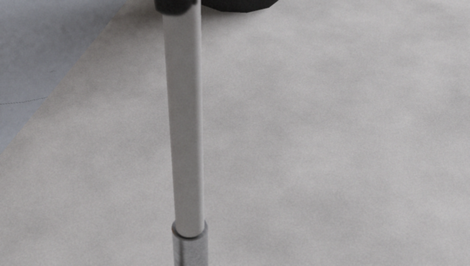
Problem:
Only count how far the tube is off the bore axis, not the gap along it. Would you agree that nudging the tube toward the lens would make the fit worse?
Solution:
Yes
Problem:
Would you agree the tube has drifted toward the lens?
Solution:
Yes
